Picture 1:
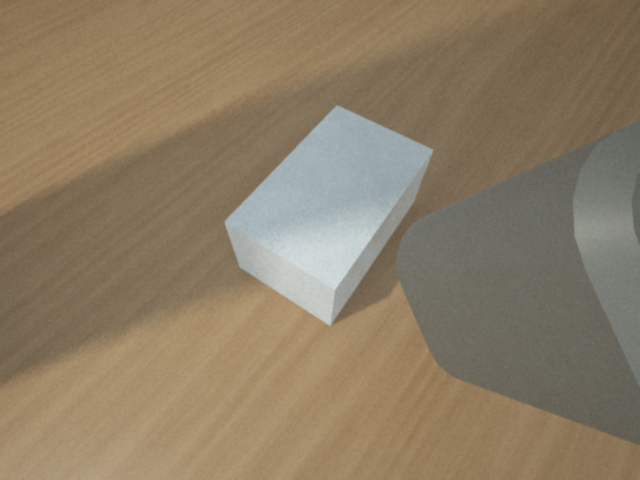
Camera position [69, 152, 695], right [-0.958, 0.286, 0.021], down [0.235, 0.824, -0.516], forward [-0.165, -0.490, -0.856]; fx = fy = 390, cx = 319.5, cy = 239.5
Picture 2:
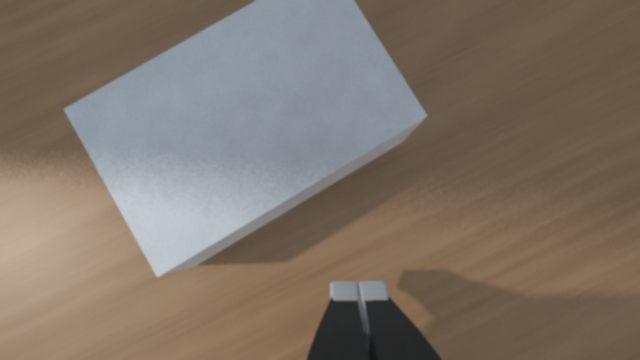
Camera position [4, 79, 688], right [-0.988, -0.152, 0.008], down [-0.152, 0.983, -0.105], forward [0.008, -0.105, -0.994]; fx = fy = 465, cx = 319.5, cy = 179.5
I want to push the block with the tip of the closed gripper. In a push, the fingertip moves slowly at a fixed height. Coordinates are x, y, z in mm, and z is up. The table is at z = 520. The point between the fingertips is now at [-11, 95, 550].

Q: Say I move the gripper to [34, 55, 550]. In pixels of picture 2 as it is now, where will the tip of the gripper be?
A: [230, 134]

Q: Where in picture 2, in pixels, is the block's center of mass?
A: [255, 128]

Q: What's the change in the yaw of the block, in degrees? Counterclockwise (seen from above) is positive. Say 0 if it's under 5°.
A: -27
